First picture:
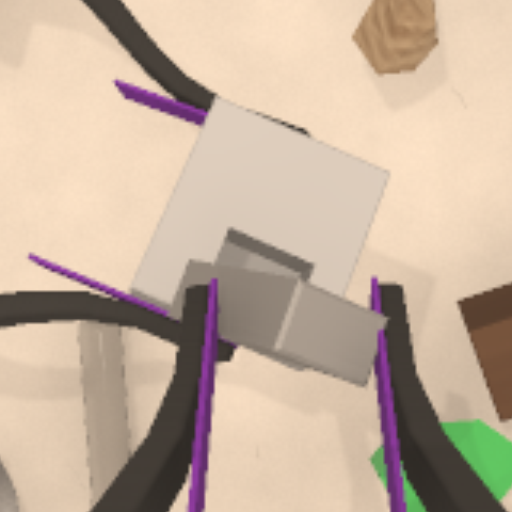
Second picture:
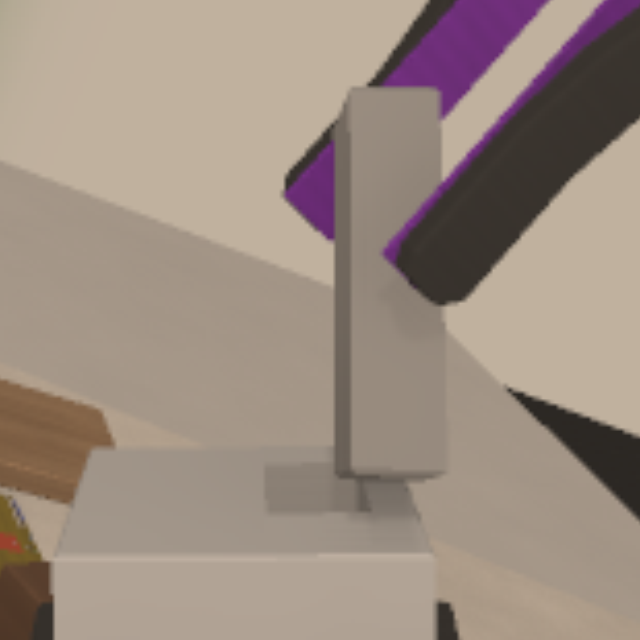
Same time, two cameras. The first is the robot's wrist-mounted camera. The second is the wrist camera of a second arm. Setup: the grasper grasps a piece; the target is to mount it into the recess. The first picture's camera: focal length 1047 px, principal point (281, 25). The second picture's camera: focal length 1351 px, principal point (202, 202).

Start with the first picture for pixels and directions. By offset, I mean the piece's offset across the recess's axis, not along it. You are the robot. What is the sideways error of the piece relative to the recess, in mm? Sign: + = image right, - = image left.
-7 mm
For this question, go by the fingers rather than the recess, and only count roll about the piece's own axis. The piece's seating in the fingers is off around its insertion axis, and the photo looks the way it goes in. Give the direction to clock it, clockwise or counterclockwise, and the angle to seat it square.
counterclockwise, 23°
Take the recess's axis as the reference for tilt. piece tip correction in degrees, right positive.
18
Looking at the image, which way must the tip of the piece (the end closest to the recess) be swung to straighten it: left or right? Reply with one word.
right
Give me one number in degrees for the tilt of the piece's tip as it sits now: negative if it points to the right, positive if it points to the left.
+18°
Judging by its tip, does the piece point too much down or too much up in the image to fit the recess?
up
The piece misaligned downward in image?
Yes
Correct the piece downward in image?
No
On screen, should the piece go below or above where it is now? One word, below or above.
above
